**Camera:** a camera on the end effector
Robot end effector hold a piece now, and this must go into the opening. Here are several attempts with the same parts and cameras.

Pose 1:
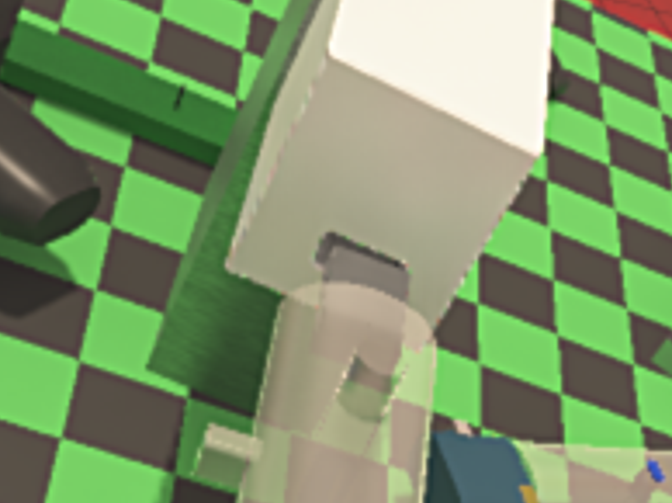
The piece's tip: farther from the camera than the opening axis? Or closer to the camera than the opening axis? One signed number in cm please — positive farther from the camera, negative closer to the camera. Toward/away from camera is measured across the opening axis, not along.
-0.45
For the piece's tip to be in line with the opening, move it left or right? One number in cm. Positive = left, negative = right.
0.08
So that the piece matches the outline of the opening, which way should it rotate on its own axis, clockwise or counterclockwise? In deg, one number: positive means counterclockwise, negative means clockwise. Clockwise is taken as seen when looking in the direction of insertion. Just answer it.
-4
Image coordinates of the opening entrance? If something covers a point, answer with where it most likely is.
[360, 266]
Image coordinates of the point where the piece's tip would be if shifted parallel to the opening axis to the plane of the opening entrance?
[374, 233]

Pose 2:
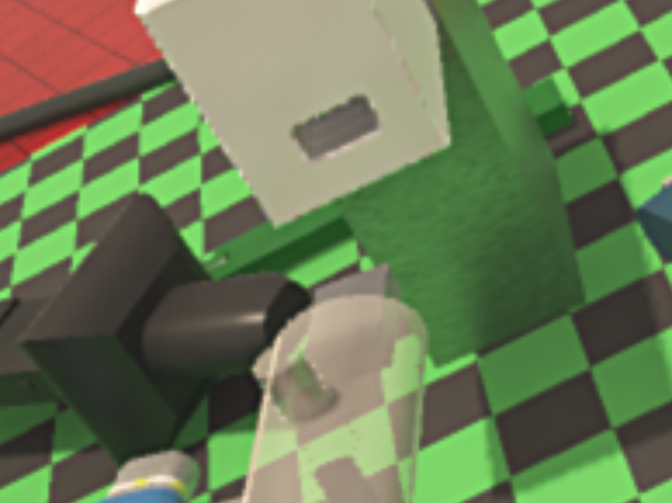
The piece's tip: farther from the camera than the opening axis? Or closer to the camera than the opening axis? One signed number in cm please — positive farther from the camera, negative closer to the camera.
0.44
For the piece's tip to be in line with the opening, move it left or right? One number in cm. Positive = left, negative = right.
0.22
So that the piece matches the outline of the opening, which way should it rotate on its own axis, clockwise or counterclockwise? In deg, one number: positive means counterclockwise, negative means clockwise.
2
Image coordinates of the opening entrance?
[336, 129]
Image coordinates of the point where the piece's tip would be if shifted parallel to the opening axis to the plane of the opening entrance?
[356, 166]

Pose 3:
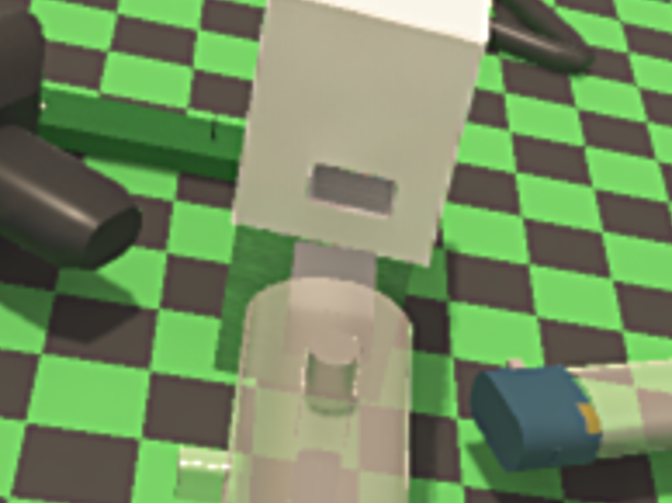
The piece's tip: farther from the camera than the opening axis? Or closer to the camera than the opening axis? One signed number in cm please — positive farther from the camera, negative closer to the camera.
-0.48
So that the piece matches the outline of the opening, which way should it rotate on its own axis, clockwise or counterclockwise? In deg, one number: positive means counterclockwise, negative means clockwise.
-3
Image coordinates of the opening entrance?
[351, 191]
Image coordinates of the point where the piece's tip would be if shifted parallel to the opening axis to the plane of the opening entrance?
[352, 152]

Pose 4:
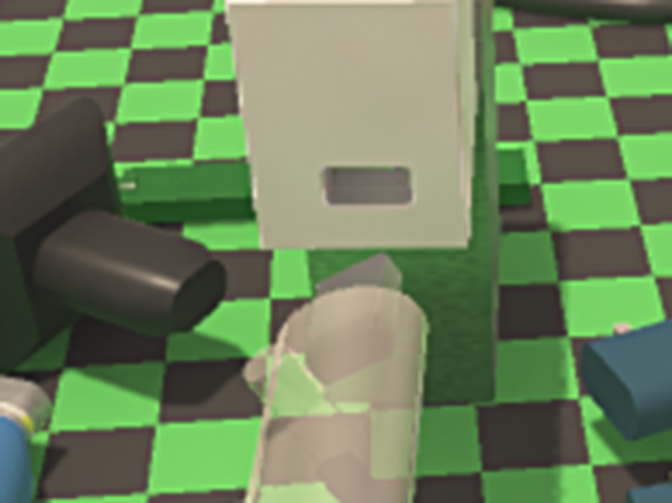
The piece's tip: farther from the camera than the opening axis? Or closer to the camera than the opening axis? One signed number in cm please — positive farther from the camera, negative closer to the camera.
0.13
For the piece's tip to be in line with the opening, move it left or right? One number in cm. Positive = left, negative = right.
0.06
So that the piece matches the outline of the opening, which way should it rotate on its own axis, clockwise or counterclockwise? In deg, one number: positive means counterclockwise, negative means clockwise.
-28
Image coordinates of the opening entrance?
[367, 188]
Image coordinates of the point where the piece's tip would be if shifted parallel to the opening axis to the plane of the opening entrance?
[371, 199]

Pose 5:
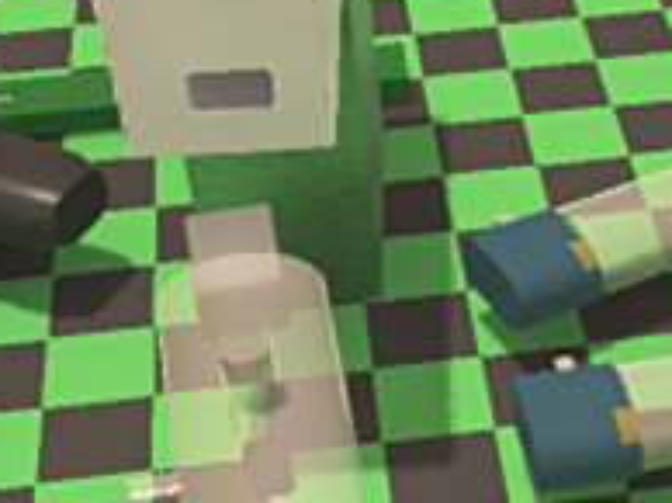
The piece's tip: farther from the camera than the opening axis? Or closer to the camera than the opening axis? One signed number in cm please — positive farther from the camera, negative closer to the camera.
-0.17
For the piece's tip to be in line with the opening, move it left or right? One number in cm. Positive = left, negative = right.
0.14
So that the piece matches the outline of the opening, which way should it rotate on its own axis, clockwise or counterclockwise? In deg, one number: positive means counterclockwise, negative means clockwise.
0
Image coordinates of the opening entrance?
[230, 92]
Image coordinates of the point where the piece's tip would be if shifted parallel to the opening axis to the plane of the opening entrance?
[244, 80]

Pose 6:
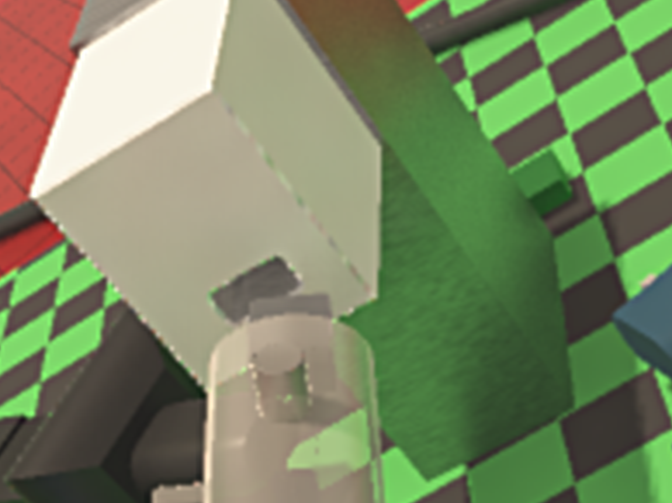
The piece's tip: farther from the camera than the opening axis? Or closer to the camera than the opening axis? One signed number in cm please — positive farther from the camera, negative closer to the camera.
-0.33
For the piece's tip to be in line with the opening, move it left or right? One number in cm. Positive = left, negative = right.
0.39
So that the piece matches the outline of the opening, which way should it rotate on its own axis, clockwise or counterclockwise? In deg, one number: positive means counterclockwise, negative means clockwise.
29
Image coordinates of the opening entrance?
[255, 292]
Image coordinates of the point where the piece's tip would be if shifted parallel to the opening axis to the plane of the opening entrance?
[295, 271]
